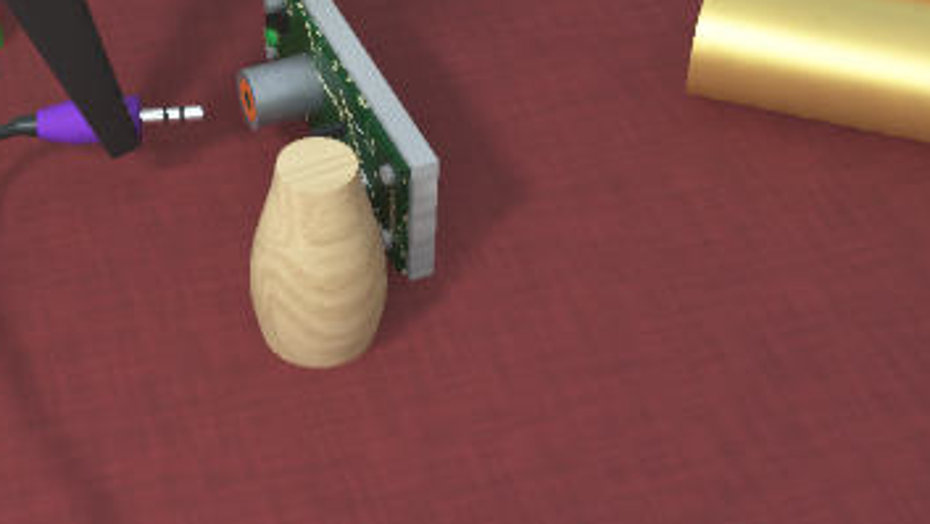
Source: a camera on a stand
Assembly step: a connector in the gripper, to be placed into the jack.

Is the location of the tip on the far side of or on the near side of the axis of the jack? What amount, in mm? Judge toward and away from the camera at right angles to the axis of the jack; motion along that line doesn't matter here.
Can't tell exactly from this view: somewhere between 4 mm to the near side and 6 mm to the far side. A closer look or another angle would help.
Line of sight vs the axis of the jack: 76°
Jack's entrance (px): [247, 100]
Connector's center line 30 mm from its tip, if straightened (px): [71, 148]

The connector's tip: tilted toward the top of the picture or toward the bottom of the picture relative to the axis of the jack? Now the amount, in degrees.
Down, 11°

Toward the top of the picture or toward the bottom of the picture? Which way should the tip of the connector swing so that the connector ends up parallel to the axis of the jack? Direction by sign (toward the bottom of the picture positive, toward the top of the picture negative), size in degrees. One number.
-11
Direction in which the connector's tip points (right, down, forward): [1.00, -0.07, -0.06]
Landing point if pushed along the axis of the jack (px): [247, 101]

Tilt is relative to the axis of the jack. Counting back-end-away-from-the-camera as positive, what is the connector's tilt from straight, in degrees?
17 degrees

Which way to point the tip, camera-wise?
Away from the camera.
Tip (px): [204, 112]
